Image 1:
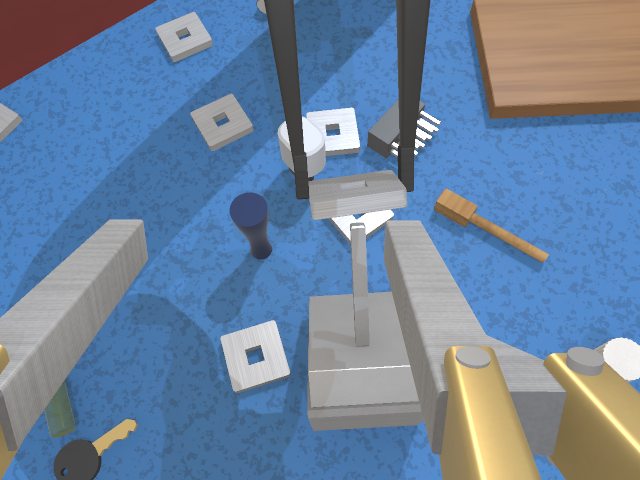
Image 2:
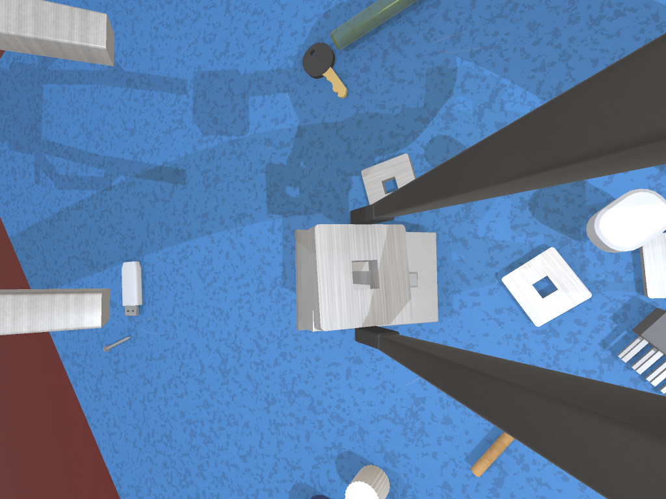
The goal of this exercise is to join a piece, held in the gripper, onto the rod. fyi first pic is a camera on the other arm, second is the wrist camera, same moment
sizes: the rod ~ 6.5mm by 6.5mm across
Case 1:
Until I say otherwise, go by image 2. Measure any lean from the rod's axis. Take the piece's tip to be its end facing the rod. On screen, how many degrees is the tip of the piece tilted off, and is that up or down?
4°, down
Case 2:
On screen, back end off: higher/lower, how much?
Higher, 4°
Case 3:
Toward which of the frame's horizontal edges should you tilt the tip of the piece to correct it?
Toward the top edge
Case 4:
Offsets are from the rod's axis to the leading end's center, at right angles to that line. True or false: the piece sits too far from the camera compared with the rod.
False
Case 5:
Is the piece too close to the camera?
Yes.
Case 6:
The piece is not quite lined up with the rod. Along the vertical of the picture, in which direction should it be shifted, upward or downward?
Downward
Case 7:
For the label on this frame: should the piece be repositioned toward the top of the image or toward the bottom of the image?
Bottom
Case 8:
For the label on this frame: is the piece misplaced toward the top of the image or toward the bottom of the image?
Top
